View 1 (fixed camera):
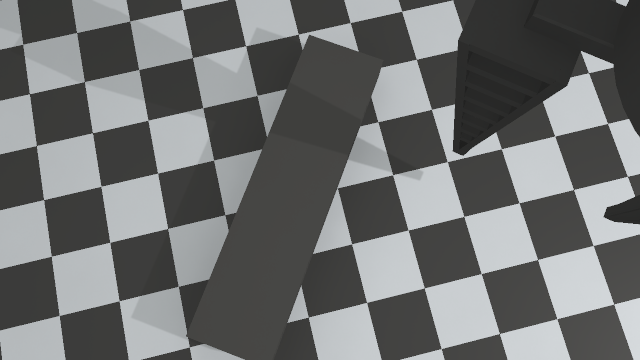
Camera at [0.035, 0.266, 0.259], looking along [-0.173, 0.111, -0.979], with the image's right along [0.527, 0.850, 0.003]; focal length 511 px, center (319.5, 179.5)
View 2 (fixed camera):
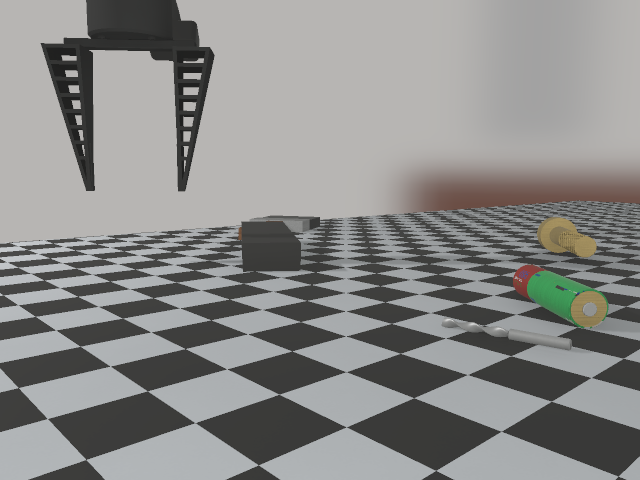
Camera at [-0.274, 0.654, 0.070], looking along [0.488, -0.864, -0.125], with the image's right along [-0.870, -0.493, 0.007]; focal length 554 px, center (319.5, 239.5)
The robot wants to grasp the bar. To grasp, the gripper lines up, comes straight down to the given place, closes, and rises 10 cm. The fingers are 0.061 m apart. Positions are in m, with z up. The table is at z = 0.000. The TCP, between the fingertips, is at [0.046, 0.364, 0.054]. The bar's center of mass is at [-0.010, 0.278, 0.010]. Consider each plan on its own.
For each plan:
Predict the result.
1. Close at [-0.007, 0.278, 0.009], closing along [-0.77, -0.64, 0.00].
It's held firmly, and lifts cleanly.
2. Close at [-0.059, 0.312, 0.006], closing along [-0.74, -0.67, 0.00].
A finger hits the bar on the way in.
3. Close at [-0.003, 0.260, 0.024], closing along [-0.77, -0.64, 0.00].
The fingers miss it, and close on air.
